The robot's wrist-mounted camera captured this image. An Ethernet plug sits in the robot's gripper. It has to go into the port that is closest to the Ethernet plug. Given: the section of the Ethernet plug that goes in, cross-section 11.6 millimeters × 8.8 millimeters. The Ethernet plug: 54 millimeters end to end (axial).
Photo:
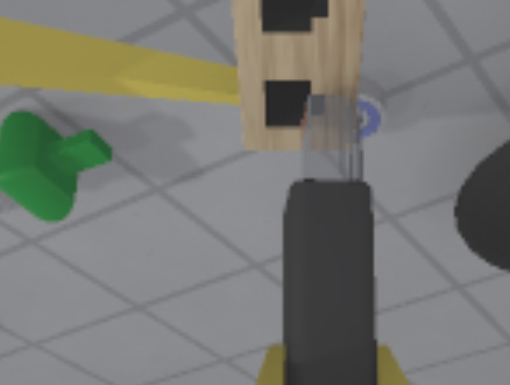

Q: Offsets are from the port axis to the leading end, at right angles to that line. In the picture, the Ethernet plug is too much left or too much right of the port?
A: Too much right
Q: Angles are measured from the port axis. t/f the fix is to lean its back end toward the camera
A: true
